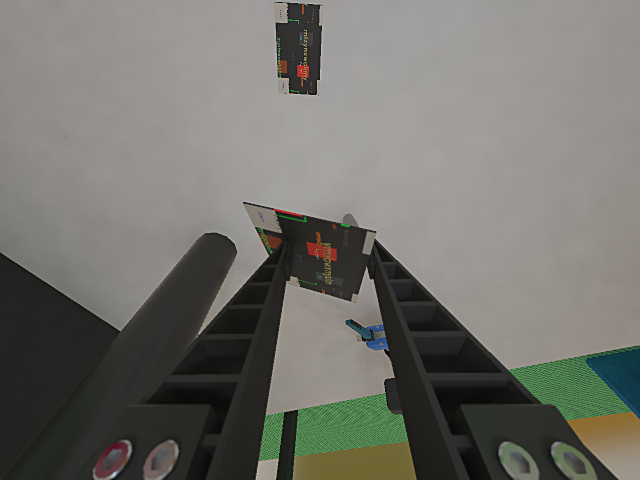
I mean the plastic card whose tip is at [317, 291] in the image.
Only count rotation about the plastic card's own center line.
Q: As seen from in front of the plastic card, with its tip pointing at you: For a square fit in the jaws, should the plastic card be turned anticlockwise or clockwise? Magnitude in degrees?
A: clockwise, 18 degrees

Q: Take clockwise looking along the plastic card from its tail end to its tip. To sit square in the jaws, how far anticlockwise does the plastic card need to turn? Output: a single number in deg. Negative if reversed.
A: 18

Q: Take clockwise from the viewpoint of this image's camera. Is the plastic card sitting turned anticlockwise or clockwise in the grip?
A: clockwise
